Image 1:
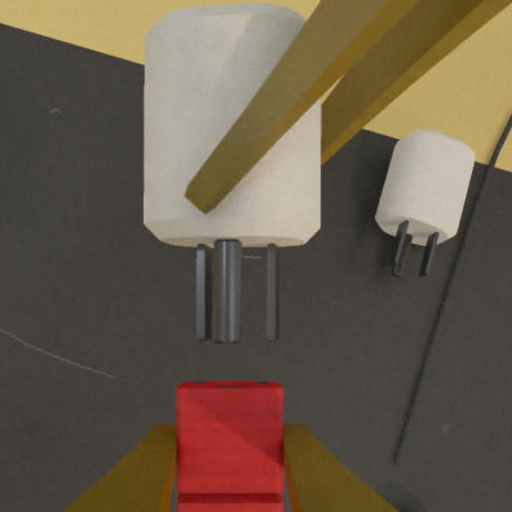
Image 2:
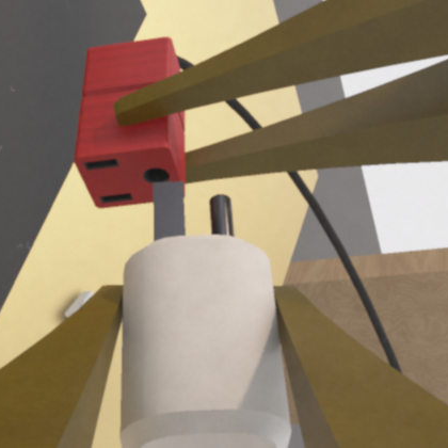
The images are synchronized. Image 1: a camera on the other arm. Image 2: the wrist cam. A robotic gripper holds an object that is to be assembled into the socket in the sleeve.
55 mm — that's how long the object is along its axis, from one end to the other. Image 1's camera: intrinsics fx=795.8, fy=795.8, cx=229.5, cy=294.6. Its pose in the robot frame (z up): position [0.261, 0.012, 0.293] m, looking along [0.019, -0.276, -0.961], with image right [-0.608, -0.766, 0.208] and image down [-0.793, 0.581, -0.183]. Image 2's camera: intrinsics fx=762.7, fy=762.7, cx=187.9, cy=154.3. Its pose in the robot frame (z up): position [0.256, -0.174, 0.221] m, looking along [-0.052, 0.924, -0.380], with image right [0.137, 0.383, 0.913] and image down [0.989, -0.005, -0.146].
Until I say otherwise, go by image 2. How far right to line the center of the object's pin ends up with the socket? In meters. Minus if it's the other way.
-0.0138

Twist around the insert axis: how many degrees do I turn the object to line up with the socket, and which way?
10°, counterclockwise

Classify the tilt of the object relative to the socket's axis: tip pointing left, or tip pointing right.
left

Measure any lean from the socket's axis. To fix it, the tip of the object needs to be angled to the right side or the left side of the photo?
It needs to be angled to the right side.

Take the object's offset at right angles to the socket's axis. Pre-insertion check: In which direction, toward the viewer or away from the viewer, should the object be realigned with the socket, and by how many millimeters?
Away from the viewer, 3.9 mm

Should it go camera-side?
No.
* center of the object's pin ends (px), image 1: (233, 342)
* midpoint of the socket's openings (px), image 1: (230, 384)
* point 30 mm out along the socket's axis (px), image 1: (230, 229)
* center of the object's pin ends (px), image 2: (192, 200)
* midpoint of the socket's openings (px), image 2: (131, 179)
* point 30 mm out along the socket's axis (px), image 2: (124, 297)
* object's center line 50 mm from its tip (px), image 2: (204, 430)
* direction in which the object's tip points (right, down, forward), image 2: [-0.04, -0.76, 0.65]
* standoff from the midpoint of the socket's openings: 0.0083 m
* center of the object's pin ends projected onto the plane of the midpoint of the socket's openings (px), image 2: (192, 170)
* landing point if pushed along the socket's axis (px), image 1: (233, 389)

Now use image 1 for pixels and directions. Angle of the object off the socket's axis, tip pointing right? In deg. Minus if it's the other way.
0
